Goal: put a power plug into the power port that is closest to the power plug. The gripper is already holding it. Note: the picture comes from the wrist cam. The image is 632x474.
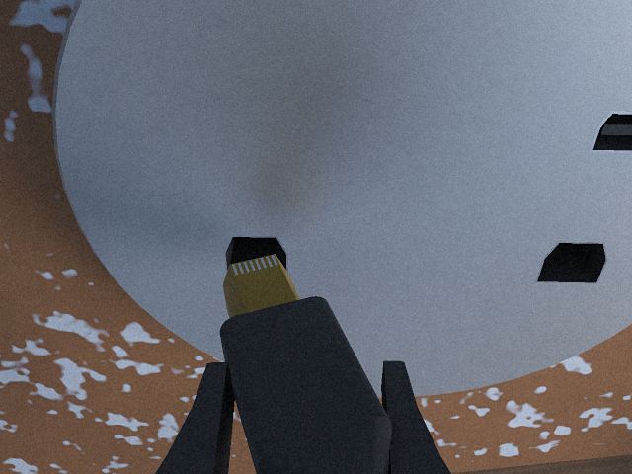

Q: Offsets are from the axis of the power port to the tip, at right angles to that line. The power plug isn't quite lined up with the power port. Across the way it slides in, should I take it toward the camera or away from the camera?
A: away
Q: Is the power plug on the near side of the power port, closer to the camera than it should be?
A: Yes
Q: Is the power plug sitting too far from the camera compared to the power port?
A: No
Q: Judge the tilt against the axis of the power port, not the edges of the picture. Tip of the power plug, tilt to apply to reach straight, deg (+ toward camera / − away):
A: 10°
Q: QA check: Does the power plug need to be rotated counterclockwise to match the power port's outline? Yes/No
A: No
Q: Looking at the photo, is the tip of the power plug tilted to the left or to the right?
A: To the left.
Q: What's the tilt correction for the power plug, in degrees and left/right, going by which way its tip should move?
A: 18° right
